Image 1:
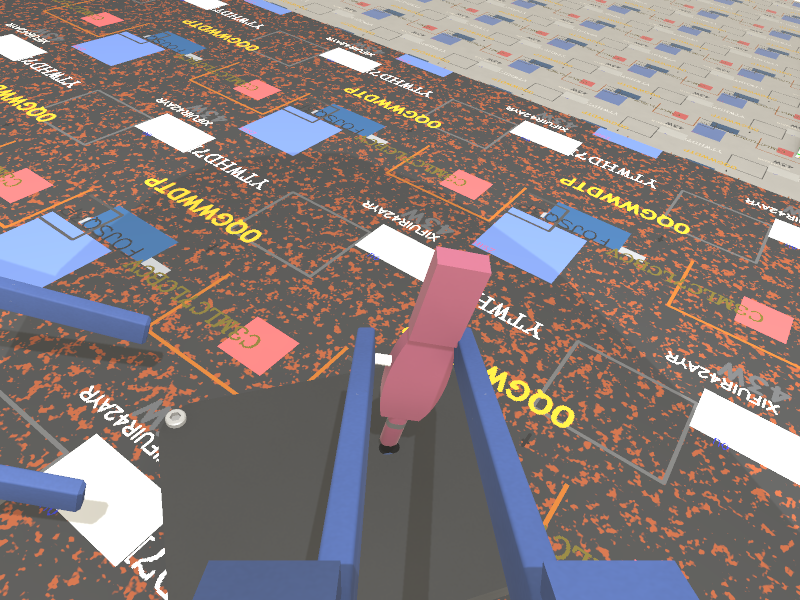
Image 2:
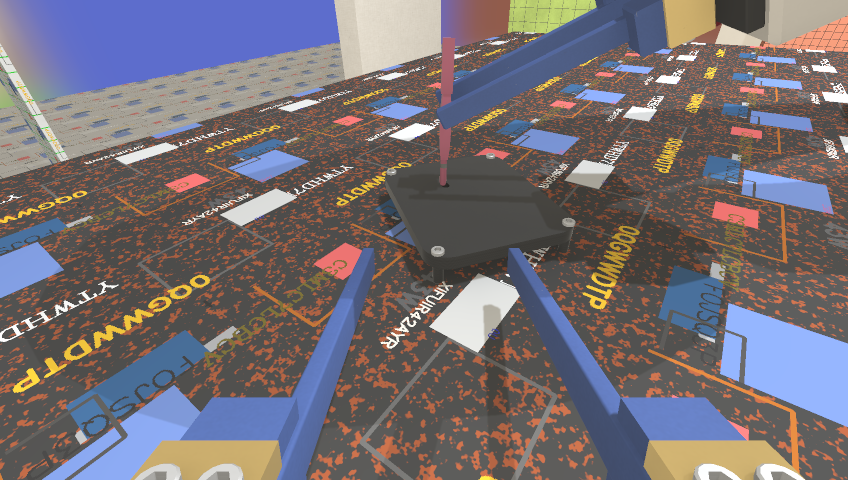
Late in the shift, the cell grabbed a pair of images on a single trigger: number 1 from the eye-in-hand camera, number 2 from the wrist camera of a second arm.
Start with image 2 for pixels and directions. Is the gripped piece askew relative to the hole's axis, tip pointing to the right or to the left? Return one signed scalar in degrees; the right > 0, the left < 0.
-2
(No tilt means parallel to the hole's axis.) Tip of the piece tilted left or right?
Left
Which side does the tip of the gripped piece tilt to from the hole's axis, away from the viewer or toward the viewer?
Toward
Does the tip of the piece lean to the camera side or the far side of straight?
It leans to the camera side, by 7°.
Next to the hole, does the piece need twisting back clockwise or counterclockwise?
counterclockwise
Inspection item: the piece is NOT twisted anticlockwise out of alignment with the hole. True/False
True
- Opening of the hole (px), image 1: [389, 447]
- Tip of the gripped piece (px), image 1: [387, 441]
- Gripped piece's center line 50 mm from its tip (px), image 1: [431, 336]
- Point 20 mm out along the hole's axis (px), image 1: [396, 407]
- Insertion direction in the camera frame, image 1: [-0.10, 0.72, 0.68]
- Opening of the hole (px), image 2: [445, 185]
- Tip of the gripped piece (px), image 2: [442, 184]
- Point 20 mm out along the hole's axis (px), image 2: [445, 152]
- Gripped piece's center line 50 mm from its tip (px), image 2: [446, 93]
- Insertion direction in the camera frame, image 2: [0.02, 0.82, 0.57]
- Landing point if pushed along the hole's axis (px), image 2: [442, 185]
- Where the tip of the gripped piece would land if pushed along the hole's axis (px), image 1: [387, 443]
